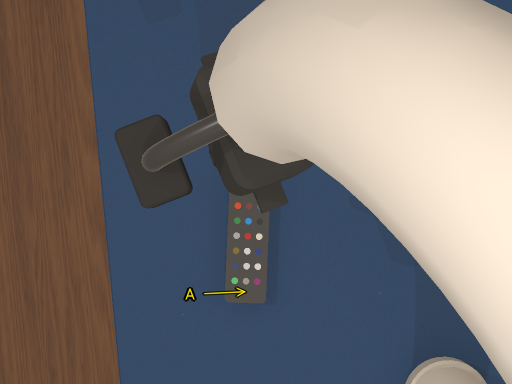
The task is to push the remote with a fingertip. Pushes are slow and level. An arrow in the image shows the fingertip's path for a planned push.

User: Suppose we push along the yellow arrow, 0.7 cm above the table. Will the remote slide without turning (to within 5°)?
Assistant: No.

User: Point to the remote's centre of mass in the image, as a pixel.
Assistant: [248, 224]
